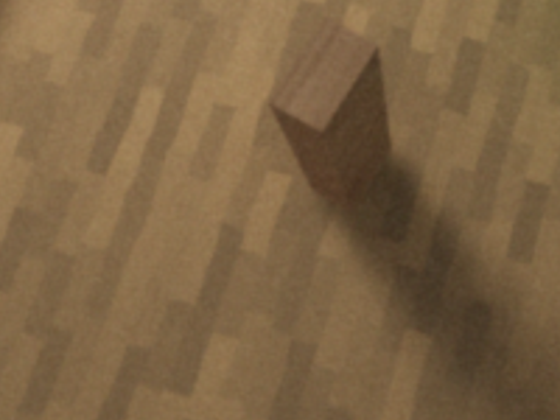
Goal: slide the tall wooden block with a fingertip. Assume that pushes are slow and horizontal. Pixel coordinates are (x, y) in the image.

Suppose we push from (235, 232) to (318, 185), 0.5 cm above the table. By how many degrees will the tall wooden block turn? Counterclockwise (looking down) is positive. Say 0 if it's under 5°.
0
